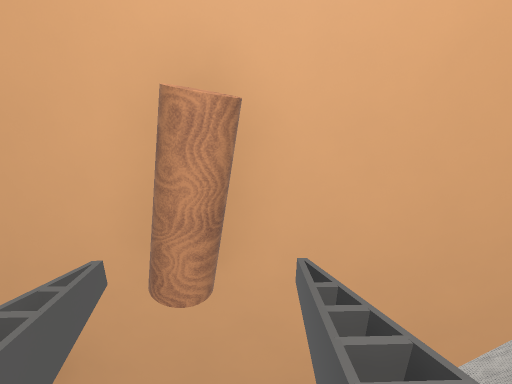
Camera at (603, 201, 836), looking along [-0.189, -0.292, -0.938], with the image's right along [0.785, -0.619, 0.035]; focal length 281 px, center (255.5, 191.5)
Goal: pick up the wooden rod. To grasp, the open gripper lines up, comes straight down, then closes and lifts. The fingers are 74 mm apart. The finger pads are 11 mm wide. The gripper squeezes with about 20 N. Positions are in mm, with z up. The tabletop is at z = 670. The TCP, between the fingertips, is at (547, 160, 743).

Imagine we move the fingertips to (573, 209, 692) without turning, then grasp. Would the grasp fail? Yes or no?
No

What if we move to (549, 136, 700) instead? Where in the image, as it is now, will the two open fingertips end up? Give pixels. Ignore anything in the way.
(178, 250) and (311, 249)

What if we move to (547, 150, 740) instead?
(126, 284) and (308, 281)
